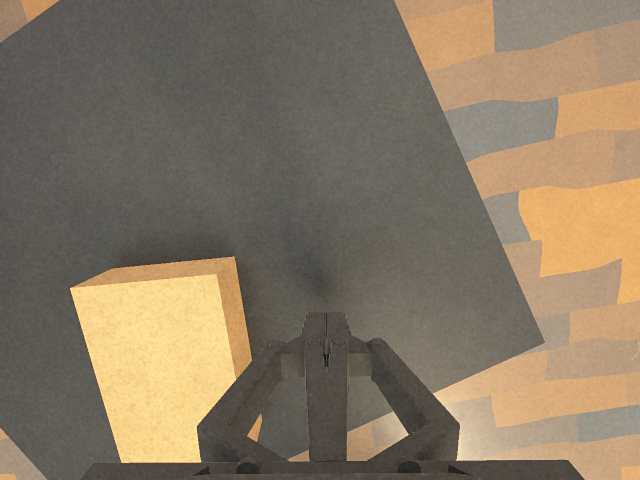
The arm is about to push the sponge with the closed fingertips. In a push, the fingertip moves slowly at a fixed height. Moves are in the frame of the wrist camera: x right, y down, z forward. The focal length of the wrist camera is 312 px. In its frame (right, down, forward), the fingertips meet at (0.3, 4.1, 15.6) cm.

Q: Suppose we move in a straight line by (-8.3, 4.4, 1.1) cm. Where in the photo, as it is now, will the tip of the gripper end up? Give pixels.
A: (169, 398)

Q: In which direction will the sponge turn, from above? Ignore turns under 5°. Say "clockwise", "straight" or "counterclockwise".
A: clockwise
